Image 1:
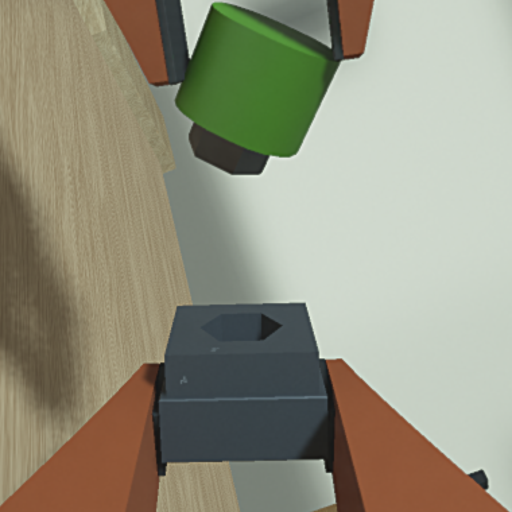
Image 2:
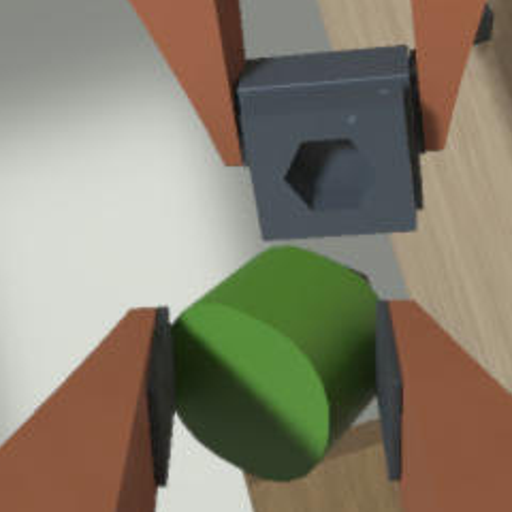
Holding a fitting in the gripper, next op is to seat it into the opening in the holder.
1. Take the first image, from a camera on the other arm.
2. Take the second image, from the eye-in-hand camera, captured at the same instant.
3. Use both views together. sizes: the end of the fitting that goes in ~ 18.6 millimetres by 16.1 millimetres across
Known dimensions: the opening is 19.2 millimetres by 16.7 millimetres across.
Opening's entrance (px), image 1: (241, 326)
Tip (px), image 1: (223, 157)
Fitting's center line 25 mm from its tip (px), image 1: (268, 53)
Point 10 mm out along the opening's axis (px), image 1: (240, 285)
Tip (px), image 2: (336, 303)
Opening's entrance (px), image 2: (330, 175)
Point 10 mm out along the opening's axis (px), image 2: (327, 203)
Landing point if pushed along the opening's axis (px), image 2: (344, 177)
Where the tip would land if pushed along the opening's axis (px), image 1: (229, 325)

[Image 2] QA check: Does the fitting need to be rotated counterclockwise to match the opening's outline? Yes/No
Yes

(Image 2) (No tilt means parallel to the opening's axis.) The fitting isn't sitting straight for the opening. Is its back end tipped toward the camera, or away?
Toward

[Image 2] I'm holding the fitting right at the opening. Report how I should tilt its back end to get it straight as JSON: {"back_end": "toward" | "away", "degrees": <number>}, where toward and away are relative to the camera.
{"back_end": "away", "degrees": 8}
